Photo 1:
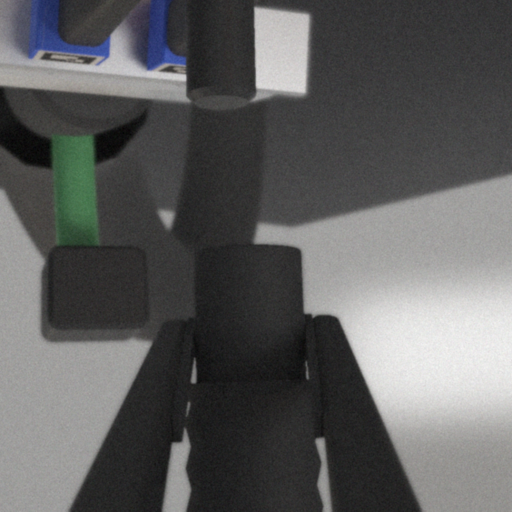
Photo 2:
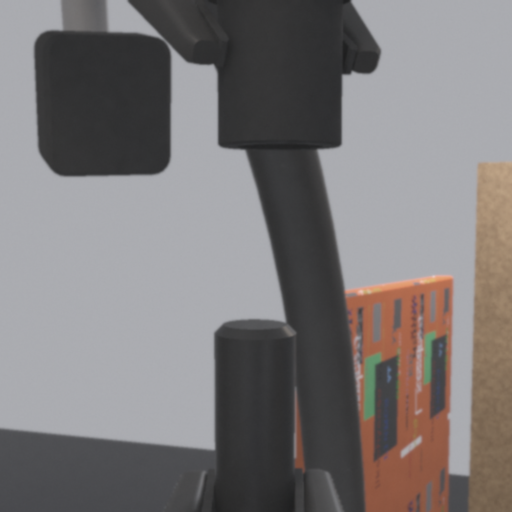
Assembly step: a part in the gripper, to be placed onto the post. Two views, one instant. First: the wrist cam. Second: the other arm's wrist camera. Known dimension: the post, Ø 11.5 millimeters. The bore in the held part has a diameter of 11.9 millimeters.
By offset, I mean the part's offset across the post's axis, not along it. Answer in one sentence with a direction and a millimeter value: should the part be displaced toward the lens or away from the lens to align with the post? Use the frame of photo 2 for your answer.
It should be displaced 1.9 mm toward the lens.

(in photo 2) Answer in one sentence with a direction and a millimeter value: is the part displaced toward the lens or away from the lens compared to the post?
It is displaced 1.9 mm away from the lens.

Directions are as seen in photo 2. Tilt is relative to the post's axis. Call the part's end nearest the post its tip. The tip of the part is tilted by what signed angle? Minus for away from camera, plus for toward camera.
+2°

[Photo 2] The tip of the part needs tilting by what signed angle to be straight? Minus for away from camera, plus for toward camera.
-2°

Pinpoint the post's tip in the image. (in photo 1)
(221, 102)

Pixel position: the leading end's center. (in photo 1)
(247, 251)

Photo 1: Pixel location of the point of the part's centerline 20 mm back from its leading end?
(251, 381)

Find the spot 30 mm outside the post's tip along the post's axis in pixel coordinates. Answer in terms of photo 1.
(224, 287)

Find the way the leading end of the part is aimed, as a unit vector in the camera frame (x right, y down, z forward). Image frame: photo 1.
[-0.03, -0.98, 0.22]

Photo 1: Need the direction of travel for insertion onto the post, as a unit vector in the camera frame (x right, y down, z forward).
[-0.02, -0.98, 0.18]

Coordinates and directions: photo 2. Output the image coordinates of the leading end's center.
(279, 146)

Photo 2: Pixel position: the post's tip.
(255, 324)

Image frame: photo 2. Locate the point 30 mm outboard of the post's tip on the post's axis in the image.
(255, 104)

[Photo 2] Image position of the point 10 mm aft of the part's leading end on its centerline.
(279, 72)

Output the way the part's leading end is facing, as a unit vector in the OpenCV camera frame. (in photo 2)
[0.00, 0.99, 0.13]

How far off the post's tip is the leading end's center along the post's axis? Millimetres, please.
24.5 mm

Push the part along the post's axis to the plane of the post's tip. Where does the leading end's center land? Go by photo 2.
(278, 322)

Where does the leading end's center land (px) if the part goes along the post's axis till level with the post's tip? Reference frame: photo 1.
(244, 101)

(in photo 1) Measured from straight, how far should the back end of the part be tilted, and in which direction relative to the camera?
2°, away from the camera
